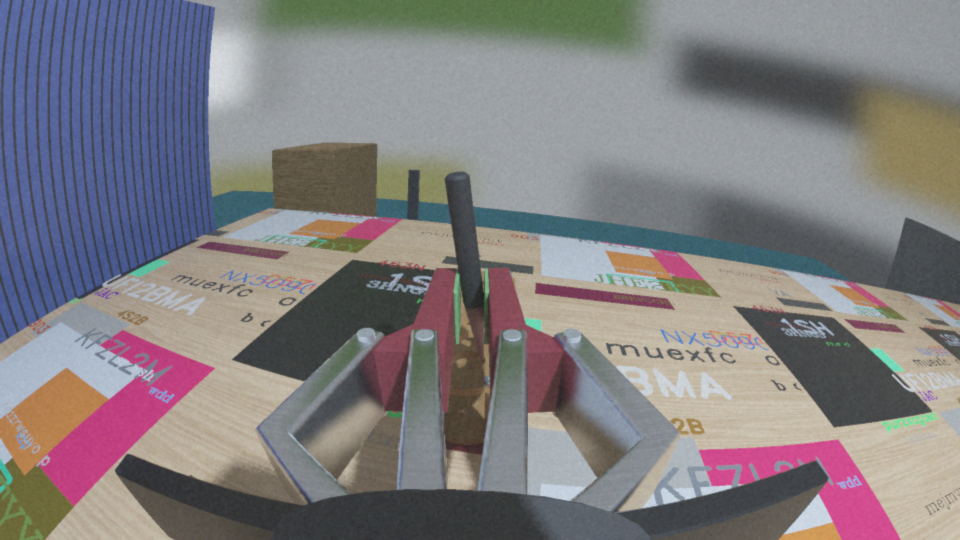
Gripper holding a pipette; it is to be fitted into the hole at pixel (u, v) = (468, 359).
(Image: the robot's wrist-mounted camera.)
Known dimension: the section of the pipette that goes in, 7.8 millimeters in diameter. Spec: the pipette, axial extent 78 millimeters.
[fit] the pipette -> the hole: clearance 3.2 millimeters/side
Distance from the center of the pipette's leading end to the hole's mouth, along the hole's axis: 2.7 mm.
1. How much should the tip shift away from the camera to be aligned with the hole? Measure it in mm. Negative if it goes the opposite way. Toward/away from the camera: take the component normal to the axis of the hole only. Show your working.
Tip at (481, 358), hole at (468, 359)
Gap along the axis ≈ 2.7 mm
Pushed straight in, it lands at (481, 363)
Its miss has a component of 4.1 px toward the camera
Scale that way ≈ 1.33 px/mm
Offset = 4.1 / 1.33 = 3.1 mm
So: 3.1
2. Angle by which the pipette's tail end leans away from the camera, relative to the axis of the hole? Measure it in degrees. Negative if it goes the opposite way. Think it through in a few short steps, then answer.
If it were straight, the pipette would be seen about 56° from end-on
It's seen about 48° from end-on
Its tail end leans 56 - 48 = 8° toward the camera, so its tip points away from the camera
So: -8
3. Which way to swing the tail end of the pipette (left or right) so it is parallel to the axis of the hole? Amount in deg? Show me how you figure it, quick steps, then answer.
Tip at (481, 358)
50 mm back along its center line: (466, 251)
If it were straight, that would be at (482, 243)
The difference has a component of 15.2 px left
At about 2.81 px/mm, that's 15.2 / 2.81 = 5.4 mm
Its tail end leans asin(5.4 / 50) = 6° that way, so its tip points right
So: 6° right
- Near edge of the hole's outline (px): (468, 369)
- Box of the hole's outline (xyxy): [452, 350, 485, 369]
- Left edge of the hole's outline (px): (452, 359)
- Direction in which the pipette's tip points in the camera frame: [0.11, 0.87, 0.48]
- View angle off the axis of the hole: 56°
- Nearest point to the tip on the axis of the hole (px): (468, 354)
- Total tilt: 10°
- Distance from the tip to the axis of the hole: 6.3 mm
